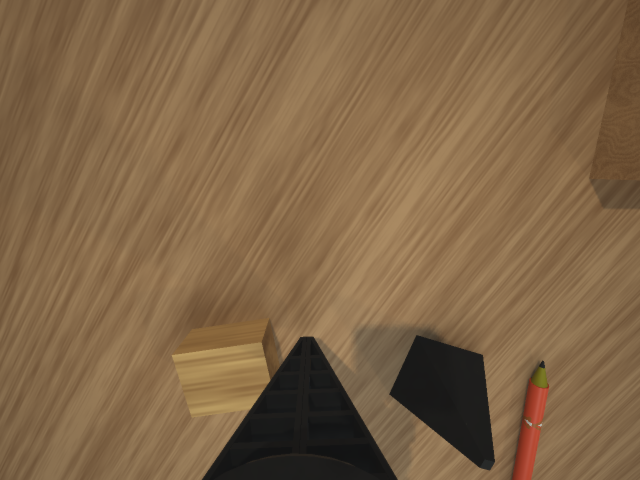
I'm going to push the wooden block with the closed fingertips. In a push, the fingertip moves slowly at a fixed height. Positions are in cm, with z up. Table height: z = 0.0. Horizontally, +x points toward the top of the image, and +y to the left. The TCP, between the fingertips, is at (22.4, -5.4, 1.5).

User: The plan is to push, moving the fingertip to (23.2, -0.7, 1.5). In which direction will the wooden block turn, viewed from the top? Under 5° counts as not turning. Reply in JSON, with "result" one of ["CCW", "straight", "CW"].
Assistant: {"result": "CCW"}

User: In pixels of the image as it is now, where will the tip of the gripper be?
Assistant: (230, 336)

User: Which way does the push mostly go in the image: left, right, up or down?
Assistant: left

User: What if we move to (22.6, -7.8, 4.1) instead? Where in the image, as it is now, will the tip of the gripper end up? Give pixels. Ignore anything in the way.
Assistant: (351, 374)
